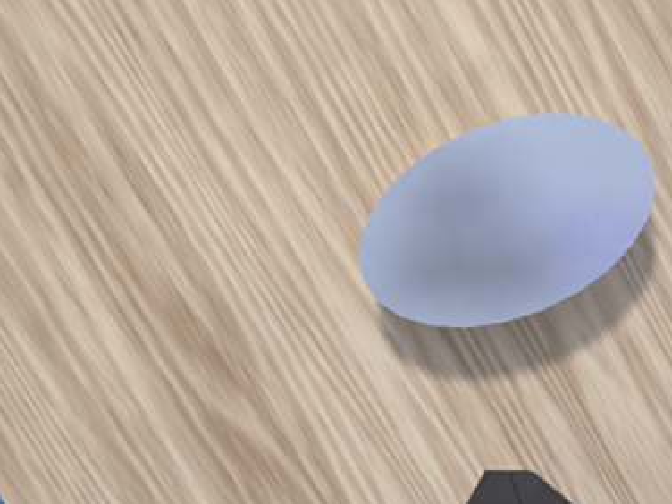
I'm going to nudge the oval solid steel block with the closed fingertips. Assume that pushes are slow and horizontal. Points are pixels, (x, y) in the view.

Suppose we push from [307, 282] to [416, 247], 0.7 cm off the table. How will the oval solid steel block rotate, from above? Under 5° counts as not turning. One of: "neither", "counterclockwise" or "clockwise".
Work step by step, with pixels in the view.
In the view, it goes mostly right.
The center of mass is at [503, 220].
The push's line passes through the center of mass.
Pushing right, through the center of mass, slides it with almost no turn.
Answer: neither
